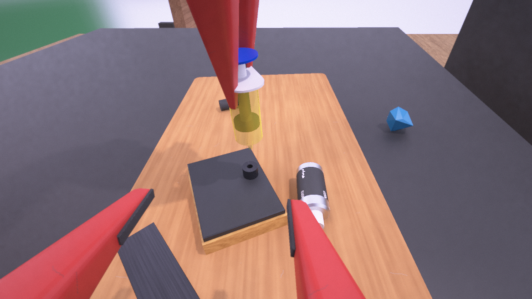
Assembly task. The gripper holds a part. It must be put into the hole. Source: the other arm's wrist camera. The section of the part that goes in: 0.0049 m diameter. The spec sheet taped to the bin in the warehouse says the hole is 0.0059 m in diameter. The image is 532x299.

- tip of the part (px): [250, 148]
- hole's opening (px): [249, 166]
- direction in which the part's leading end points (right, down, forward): [0.07, 0.75, 0.66]
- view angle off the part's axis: 50°
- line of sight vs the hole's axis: 47°
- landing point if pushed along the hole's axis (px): [252, 166]
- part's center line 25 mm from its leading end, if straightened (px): [248, 125]
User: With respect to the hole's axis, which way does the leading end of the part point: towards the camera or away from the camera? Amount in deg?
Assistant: 2° away
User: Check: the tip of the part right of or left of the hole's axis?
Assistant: right
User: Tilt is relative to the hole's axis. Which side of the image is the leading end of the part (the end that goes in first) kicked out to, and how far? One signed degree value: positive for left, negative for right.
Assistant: -2°
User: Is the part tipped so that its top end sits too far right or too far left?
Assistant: left
